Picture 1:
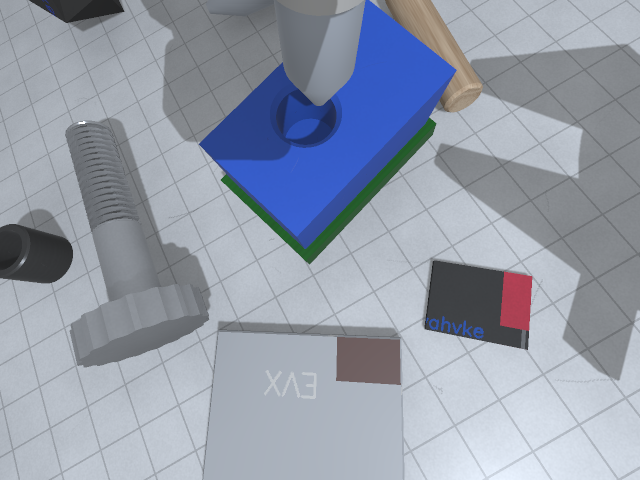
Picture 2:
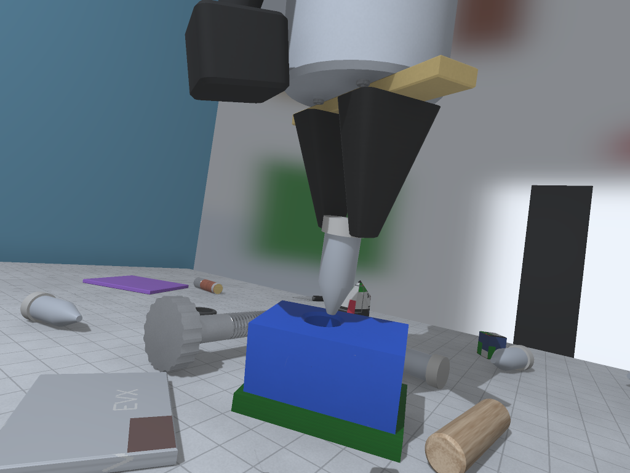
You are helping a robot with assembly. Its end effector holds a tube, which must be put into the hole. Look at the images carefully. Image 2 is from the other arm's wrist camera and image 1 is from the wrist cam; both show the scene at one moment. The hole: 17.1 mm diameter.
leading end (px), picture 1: [318, 99]
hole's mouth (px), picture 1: [305, 113]
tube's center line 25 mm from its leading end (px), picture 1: [319, 22]
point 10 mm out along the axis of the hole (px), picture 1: [302, 92]
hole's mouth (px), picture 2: [322, 318]
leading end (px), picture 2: [331, 313]
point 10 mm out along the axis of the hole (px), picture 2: [325, 297]
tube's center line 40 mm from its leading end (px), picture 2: [344, 225]
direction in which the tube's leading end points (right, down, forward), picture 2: [-0.14, 0.98, 0.13]
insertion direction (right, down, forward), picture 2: [-0.09, 0.99, 0.11]
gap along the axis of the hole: 3.8 mm
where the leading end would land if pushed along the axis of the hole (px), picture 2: [330, 321]
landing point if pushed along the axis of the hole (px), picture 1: [319, 106]
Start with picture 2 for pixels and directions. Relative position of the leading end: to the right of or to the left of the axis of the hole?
right
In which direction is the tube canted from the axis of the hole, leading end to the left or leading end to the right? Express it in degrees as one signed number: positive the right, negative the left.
-3
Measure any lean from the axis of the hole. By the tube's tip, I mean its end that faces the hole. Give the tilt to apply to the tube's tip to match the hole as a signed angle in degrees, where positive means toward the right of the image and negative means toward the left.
+3°
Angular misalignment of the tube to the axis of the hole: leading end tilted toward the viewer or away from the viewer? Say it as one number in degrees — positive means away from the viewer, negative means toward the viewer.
1
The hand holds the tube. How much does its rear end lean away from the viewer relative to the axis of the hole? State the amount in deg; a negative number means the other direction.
-1
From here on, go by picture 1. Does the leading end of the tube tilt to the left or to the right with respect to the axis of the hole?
left
